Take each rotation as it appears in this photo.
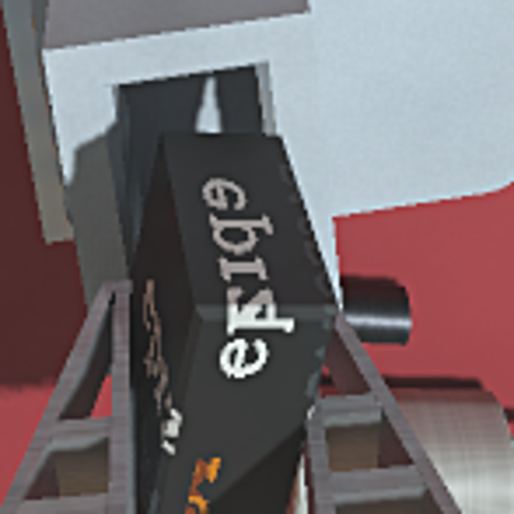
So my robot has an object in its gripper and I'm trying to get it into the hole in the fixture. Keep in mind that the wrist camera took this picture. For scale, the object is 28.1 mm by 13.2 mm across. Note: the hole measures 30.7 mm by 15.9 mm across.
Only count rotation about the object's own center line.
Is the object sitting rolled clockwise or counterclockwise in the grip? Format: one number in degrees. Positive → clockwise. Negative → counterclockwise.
13.7
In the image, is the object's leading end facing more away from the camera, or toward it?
away
